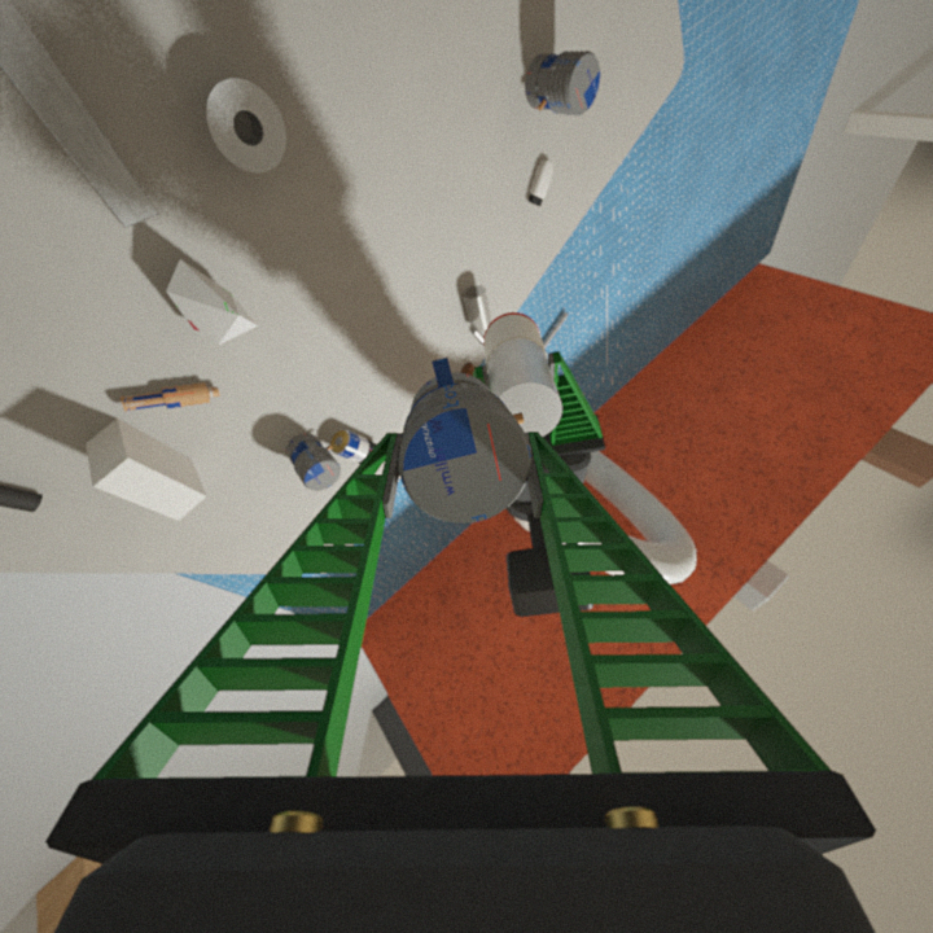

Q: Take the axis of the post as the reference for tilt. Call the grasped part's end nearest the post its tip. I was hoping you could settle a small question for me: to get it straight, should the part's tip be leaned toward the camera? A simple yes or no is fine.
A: Yes
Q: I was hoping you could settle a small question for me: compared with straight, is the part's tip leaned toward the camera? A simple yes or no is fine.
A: No
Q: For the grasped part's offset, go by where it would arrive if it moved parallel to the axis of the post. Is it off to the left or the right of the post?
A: left
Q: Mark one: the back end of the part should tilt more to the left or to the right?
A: left
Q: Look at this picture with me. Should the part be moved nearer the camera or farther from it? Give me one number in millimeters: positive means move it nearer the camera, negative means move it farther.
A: -6 mm
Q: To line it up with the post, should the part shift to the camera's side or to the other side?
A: the other side
